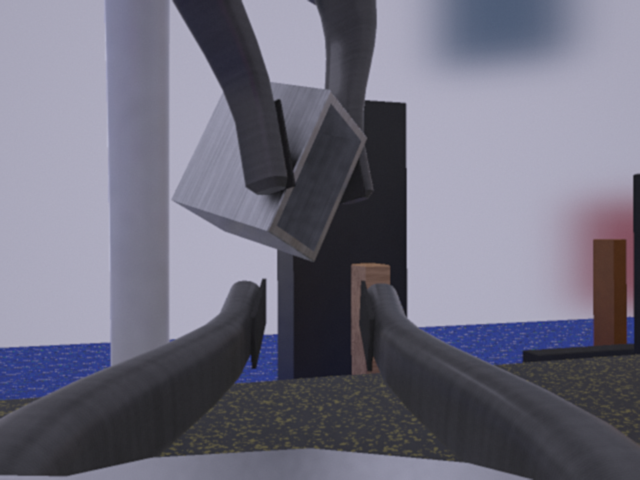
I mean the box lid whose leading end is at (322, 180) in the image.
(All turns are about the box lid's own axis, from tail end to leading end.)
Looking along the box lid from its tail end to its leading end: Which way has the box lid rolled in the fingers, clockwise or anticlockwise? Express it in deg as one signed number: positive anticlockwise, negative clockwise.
20.4

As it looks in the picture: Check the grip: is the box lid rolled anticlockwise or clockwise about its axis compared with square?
clockwise

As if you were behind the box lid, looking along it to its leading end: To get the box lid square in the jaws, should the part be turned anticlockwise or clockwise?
clockwise

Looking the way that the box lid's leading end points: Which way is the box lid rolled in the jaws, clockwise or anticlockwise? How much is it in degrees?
20.4° anticlockwise
